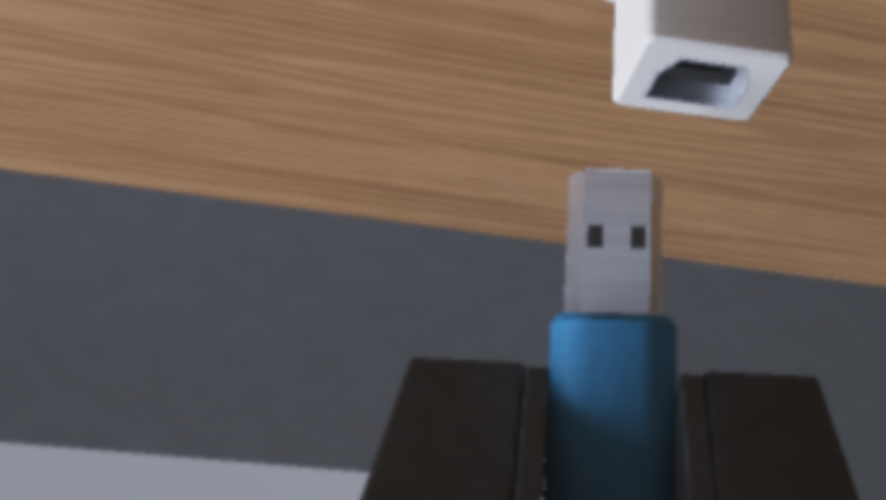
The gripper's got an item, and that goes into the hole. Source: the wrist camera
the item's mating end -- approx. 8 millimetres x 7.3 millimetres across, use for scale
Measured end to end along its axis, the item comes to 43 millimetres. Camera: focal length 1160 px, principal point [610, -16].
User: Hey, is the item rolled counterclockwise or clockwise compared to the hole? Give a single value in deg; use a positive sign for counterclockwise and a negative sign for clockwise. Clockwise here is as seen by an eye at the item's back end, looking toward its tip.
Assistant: 10
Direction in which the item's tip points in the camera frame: [0.03, -0.92, 0.39]
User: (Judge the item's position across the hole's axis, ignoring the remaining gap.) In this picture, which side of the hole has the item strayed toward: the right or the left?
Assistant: It has strayed toward the left.
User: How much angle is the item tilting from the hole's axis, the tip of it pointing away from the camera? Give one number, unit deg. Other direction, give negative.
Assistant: -10
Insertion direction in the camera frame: [0.02, -0.84, 0.55]
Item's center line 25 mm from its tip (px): [607, 493]
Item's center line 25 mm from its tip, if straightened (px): [608, 488]
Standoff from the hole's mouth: 10.3 mm
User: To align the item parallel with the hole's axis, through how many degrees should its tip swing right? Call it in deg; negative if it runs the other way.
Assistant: -1
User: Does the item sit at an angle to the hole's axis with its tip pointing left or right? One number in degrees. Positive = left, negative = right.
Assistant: -1
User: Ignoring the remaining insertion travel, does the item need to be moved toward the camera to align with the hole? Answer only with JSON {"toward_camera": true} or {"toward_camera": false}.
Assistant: {"toward_camera": false}
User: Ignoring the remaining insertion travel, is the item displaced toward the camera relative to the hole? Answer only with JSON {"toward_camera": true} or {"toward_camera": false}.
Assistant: {"toward_camera": true}
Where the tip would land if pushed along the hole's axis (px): [618, 74]
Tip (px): [616, 178]
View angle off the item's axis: 77°
